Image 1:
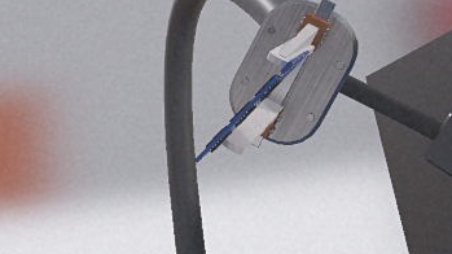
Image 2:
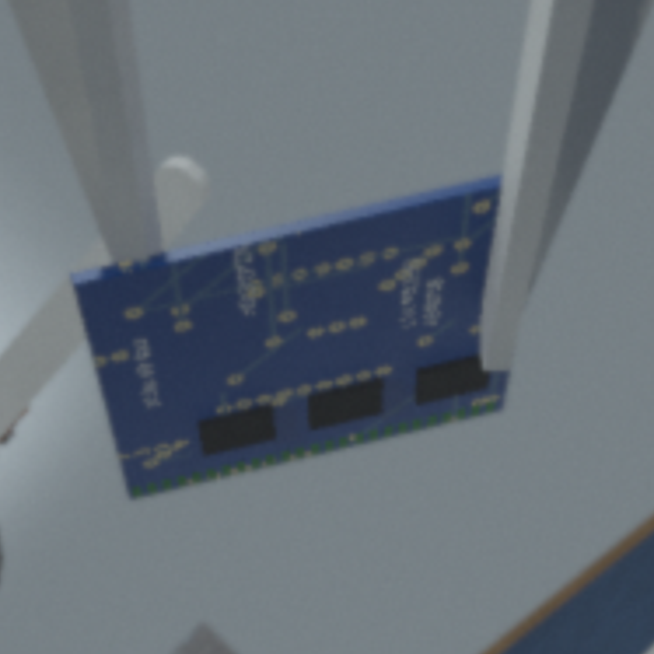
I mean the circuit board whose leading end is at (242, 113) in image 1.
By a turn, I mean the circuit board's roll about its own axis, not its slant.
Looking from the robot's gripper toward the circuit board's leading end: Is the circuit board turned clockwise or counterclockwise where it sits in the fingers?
counterclockwise
